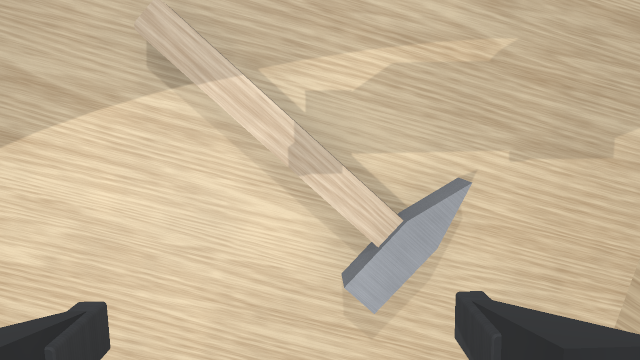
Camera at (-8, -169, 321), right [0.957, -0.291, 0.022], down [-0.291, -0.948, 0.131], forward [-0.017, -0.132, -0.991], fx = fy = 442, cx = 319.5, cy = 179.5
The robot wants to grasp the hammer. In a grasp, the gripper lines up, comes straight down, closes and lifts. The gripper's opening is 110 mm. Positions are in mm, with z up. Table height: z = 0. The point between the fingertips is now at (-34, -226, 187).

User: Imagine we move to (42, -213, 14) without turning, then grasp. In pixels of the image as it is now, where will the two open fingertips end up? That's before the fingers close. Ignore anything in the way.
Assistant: (318, 163) and (475, 160)

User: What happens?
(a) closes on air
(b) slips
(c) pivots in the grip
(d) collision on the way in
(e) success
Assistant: d

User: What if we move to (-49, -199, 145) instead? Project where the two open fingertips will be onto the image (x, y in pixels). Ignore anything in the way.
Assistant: (97, 227) and (370, 220)

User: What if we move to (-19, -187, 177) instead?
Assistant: (124, 189) and (458, 181)

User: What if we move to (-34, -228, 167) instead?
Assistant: (135, 303) and (437, 295)
